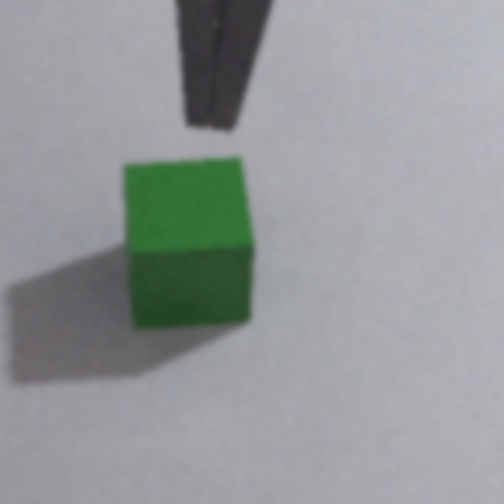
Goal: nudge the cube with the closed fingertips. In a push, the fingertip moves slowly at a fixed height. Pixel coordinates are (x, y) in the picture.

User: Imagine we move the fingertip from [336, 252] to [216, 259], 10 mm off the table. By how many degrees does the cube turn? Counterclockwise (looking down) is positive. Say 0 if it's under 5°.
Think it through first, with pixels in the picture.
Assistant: In the picture, it goes mostly left.
The center of mass is at [187, 243]. Projected to the push's height, it's at [186, 260].
The push's line passes through the center of mass.
Pushing left, through the center of mass, slides it with almost no turn.
Answer: 0
